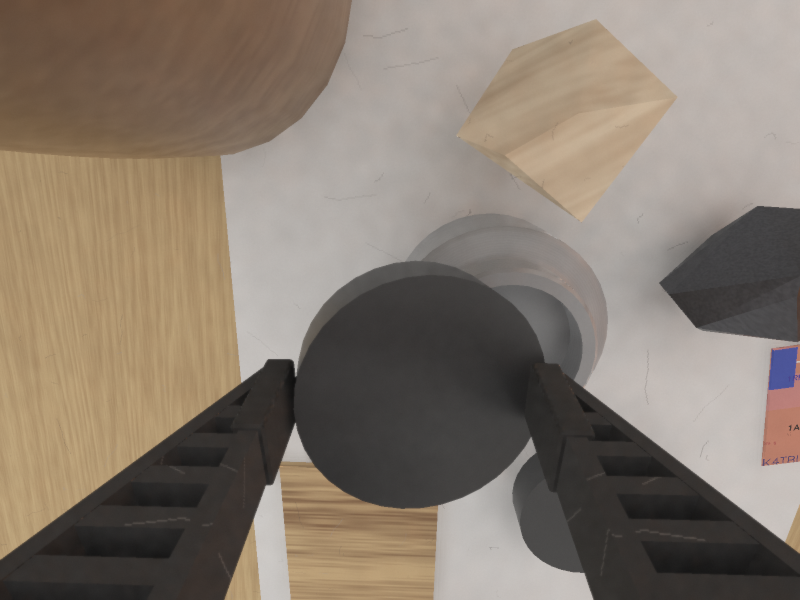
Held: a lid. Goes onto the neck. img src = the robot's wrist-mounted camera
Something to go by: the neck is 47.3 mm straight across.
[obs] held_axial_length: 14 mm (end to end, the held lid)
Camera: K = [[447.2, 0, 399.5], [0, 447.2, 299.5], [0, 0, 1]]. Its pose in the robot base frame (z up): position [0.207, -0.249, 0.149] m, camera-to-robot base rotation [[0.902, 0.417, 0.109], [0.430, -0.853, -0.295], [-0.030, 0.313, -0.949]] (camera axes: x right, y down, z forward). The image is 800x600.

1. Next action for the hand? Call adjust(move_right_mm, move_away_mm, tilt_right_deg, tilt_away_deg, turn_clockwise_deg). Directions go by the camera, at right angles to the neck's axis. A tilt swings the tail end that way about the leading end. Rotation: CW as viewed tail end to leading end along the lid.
adjust(23.8, 8.3, -11, -1, 0)
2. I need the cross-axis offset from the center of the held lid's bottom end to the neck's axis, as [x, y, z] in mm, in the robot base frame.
[23.6, 8.8, 0.0]
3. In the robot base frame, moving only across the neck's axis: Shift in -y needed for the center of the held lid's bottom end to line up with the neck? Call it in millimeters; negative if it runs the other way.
-8.8
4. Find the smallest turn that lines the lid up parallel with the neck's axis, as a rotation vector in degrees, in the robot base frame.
[7, -9, 0]
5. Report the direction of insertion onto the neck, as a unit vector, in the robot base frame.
[0.00, 0.00, -1.00]
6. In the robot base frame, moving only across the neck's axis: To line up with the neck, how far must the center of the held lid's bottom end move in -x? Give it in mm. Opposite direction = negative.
-23.6
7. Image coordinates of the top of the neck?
(507, 355)
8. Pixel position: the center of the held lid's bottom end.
(412, 370)
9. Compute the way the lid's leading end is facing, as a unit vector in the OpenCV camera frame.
[-0.16, -0.27, 0.95]
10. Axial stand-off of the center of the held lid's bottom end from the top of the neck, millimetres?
13.9 mm
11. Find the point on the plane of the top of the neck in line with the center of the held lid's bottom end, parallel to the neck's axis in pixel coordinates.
(412, 346)
